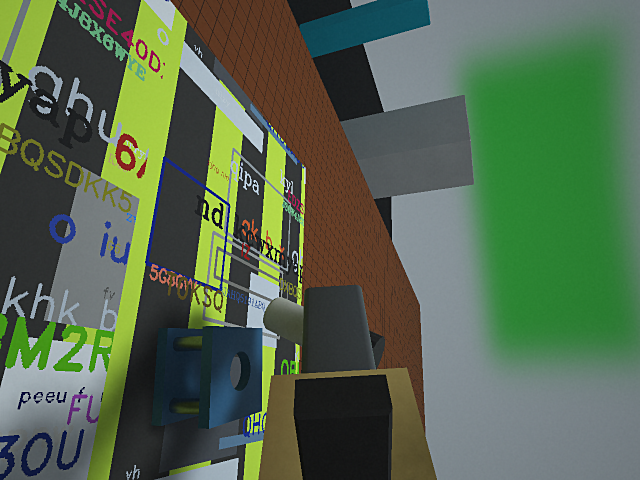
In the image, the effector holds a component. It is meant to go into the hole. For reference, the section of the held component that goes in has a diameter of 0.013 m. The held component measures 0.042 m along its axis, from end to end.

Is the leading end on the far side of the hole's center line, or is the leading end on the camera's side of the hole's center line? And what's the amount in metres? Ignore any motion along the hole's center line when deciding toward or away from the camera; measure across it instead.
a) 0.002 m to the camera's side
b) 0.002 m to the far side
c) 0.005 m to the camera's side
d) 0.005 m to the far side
d
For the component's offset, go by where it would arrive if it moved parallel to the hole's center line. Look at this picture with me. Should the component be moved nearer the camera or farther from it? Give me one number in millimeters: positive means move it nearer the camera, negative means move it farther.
+5 mm
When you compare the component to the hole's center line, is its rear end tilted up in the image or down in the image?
Down
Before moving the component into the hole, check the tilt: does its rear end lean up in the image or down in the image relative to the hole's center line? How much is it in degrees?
Down, 24°
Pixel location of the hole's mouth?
[240, 370]
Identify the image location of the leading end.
[272, 312]
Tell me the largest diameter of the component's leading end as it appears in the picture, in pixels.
32 px
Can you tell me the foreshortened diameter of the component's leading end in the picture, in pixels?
15 px
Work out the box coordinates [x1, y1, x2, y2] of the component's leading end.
[263, 297, 282, 327]
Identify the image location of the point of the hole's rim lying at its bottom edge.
[240, 390]
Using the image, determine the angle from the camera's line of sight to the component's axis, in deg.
61°
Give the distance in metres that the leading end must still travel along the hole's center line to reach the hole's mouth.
0.010 m
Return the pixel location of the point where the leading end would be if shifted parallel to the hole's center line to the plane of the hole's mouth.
[249, 313]
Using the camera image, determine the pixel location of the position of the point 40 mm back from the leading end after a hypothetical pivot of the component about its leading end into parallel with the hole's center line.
[378, 307]
